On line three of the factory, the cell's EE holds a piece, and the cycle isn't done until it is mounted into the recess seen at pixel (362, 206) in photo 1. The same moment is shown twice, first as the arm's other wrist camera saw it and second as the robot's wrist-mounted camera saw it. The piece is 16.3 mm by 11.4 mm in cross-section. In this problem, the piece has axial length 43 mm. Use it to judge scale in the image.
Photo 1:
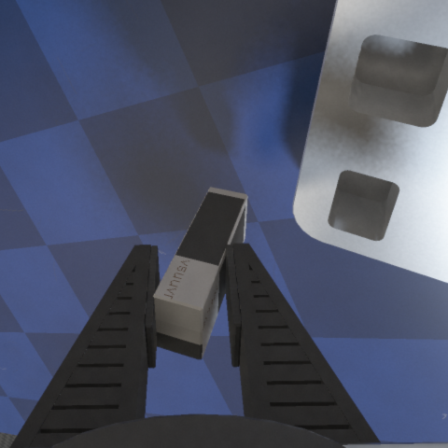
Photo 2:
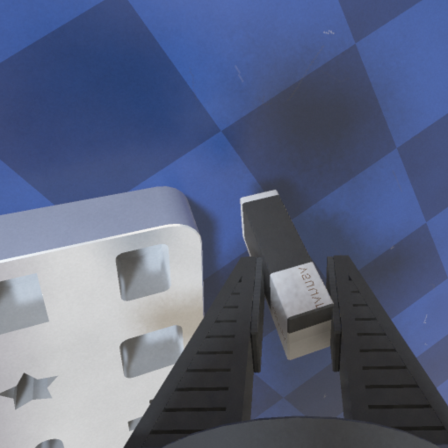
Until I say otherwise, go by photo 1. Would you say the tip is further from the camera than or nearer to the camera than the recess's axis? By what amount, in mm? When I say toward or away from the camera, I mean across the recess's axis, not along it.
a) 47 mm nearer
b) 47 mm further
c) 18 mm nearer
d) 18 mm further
d
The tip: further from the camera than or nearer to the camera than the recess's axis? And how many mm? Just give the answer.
Further, 18 mm
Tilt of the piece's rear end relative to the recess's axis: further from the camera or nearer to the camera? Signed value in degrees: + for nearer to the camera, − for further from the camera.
+2
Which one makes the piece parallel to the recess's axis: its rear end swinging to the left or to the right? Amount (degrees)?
Left, 3°
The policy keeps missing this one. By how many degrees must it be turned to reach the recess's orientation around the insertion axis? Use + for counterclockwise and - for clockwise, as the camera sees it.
-5°
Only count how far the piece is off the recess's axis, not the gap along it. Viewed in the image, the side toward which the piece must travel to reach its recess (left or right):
Right
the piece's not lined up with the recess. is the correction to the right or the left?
to the right
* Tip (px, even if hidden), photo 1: (227, 212)
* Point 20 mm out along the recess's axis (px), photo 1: (354, 258)
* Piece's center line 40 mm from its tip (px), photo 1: (181, 319)
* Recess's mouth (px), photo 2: (144, 273)
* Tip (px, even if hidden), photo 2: (259, 213)
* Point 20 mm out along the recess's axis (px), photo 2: (155, 328)
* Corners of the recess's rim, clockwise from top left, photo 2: (114, 254), (168, 242), (171, 289), (121, 302)
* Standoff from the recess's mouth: 2 mm
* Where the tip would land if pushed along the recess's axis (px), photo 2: (257, 209)
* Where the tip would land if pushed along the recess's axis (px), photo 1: (229, 209)
